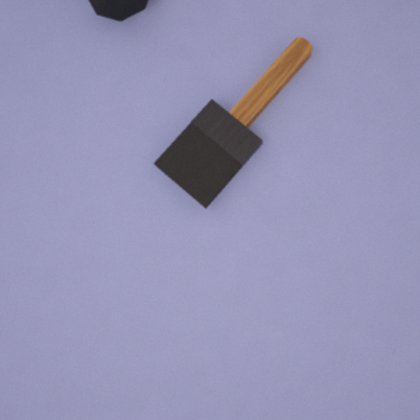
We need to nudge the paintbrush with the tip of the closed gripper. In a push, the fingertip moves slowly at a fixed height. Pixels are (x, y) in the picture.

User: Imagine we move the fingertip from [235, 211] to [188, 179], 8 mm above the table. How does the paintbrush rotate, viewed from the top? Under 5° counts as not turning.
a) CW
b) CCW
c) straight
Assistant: a
